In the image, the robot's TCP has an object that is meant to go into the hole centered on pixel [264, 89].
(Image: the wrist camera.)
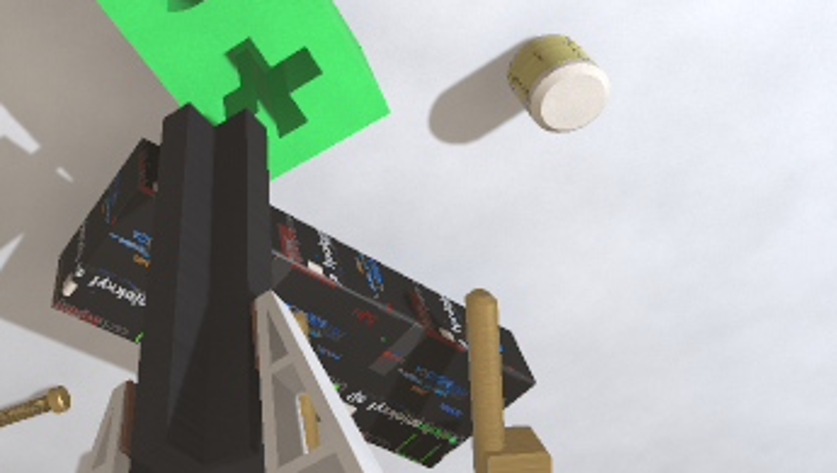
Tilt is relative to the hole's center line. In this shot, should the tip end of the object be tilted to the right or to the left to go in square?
It should be tilted to the left.

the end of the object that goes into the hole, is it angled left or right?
right

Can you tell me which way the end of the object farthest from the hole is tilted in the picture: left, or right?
Left

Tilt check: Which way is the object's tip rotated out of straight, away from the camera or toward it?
The tip is rotated 9° toward the camera.

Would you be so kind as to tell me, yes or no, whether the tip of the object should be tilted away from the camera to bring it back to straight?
Yes

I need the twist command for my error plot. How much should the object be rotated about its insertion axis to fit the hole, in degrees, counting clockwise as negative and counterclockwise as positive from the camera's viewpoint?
-5°

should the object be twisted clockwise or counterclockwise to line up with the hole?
clockwise

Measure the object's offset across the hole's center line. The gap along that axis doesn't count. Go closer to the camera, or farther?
Closer.

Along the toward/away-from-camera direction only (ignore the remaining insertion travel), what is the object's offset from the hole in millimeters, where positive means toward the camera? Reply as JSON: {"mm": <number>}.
{"mm": -9.1}

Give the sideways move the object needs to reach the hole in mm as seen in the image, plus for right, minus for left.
+13.8 mm

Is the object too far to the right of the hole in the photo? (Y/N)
N
